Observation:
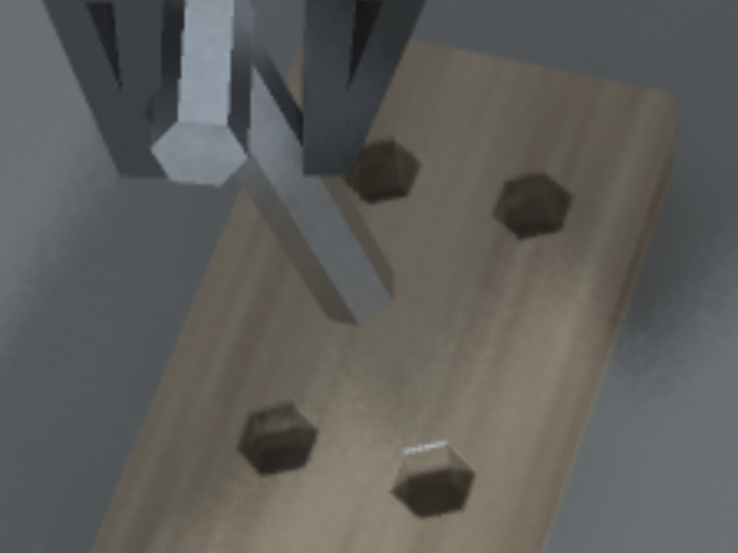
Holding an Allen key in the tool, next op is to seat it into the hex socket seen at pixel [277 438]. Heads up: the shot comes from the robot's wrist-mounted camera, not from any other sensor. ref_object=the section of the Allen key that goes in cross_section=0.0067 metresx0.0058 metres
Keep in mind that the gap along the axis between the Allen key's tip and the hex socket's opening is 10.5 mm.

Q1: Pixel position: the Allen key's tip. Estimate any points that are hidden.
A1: [362, 297]

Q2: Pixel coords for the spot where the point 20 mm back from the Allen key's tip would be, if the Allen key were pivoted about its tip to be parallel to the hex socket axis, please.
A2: [340, 156]

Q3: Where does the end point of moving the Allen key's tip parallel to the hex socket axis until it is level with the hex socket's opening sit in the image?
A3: [371, 359]

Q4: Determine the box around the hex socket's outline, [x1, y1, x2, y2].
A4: [238, 403, 316, 473]

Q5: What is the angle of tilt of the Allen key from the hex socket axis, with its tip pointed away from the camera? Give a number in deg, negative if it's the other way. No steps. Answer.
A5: -11

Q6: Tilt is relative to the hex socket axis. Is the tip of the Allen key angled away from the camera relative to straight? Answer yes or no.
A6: no

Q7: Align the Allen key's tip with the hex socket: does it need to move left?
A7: yes

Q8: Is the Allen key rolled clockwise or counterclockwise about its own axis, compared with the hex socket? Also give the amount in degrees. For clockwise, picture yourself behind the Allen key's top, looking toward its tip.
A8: 21° counterclockwise

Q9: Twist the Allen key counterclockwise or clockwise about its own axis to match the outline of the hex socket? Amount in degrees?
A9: 21° clockwise

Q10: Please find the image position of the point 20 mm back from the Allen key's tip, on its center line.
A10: [265, 138]

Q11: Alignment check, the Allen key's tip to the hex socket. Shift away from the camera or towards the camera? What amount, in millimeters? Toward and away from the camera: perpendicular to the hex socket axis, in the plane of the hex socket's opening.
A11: 5.7 mm towards
